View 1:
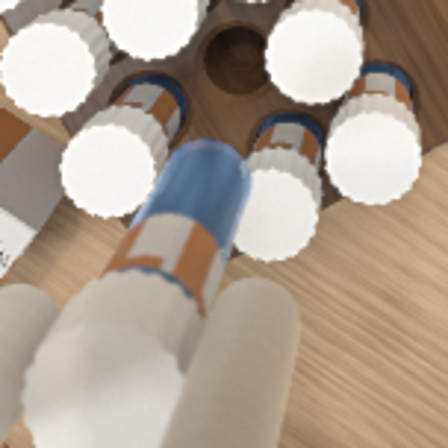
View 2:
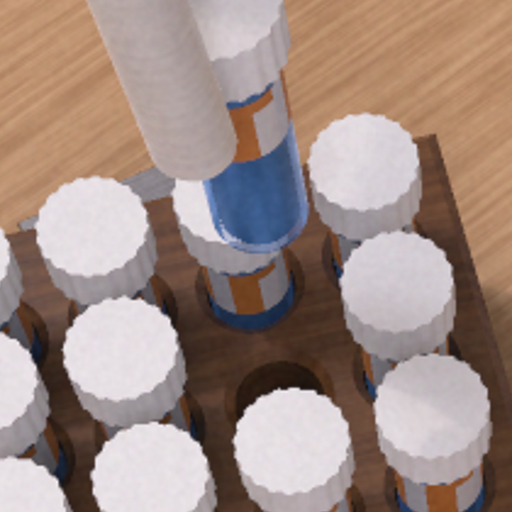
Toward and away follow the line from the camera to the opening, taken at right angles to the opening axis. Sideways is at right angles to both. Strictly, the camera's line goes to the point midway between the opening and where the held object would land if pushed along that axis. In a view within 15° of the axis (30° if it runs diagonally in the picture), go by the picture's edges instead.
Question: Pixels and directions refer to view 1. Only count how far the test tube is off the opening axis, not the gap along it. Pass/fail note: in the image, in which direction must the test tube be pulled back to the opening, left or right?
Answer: Left
